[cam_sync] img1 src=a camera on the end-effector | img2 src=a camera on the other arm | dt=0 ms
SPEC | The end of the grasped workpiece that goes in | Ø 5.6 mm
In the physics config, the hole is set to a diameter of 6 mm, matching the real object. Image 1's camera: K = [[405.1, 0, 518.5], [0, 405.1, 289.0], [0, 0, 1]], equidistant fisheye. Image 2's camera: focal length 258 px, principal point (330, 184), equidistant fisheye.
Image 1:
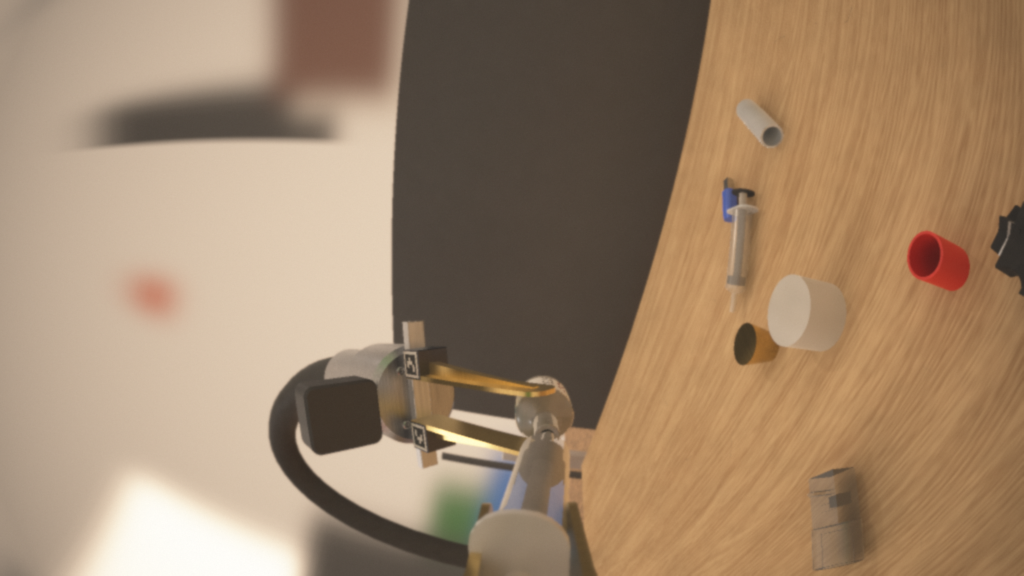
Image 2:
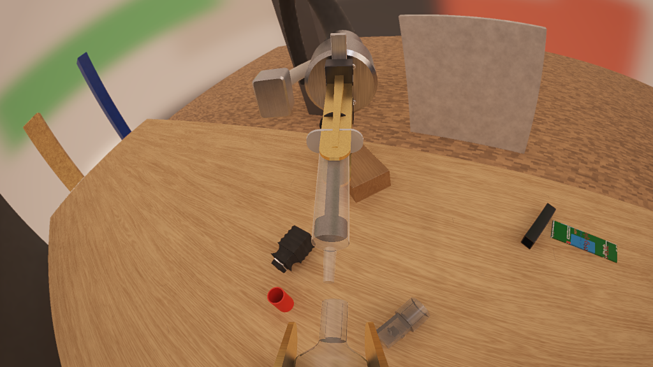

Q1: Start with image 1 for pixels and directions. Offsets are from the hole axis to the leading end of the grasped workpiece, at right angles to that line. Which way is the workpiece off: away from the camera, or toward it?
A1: toward

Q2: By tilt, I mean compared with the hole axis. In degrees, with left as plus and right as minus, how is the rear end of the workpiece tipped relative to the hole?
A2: +6°

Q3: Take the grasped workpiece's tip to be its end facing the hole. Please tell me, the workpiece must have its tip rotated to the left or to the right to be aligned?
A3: To the left.
